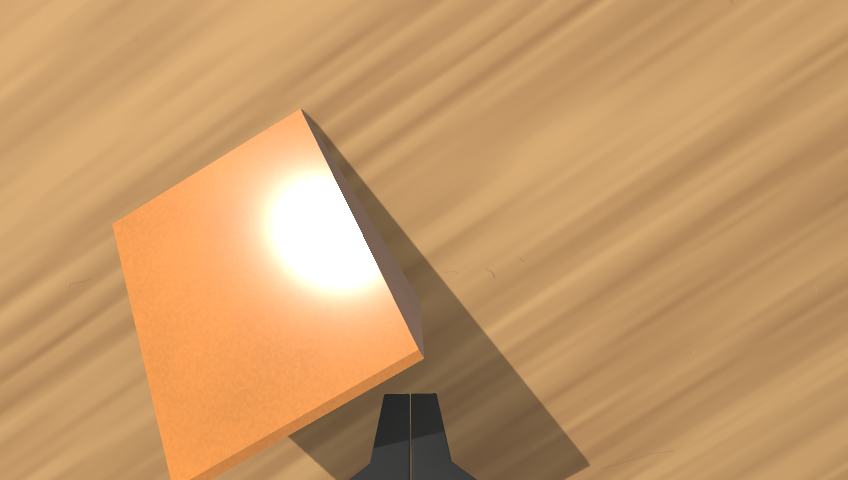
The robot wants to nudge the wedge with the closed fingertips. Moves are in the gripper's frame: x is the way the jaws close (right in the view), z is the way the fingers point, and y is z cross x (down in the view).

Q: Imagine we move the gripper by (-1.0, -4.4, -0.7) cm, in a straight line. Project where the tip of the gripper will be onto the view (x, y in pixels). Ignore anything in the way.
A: (353, 272)

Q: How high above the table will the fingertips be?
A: 3.3 cm

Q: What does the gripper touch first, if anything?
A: The wedge
